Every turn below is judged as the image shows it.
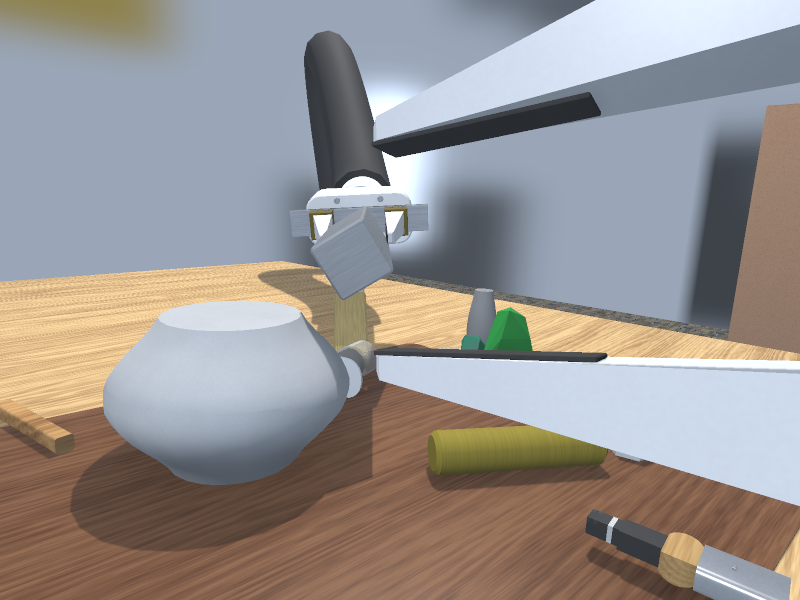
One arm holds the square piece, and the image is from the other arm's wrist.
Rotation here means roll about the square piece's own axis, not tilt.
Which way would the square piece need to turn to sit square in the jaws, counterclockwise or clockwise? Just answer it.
clockwise
